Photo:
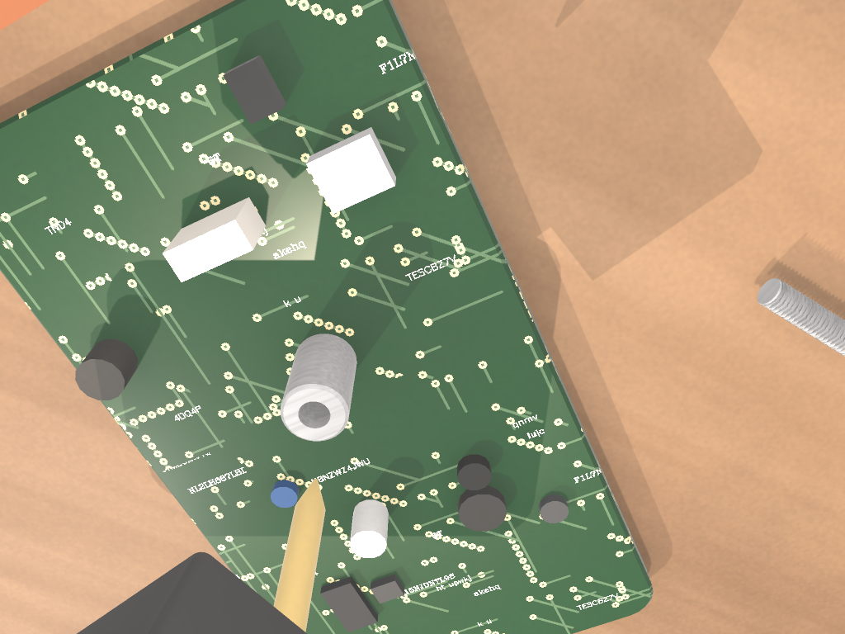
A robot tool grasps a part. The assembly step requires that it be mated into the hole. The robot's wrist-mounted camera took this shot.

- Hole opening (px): (314, 415)
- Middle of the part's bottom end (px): (315, 480)
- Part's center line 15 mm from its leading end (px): (293, 596)
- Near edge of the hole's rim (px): (316, 401)
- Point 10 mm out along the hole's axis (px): (302, 468)
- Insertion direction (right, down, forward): [0.00, -0.45, 0.89]
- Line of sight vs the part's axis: 39.3°
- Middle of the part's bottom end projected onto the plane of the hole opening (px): (330, 403)
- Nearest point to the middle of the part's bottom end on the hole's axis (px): (297, 493)
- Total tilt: 0.0°
